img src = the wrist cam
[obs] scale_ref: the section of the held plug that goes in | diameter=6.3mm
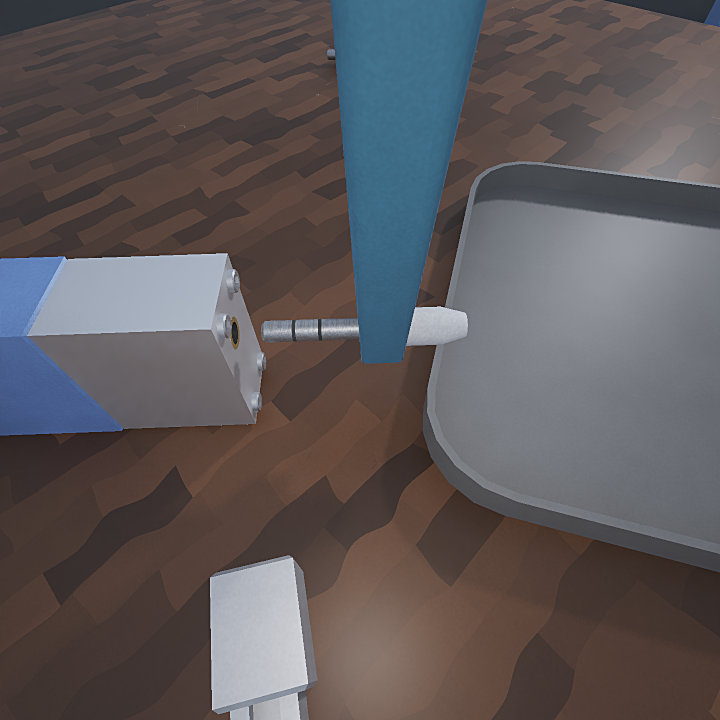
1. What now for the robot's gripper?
It's lined up and straight, so guide it straight in.
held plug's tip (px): [262, 331]
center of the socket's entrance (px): [234, 333]
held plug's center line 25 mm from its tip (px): [347, 328]
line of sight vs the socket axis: 74°
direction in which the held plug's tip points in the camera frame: [-1.00, 0.04, -0.01]
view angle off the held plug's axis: 78°
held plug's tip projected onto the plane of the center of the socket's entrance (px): [234, 332]
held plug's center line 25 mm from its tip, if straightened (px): [347, 328]
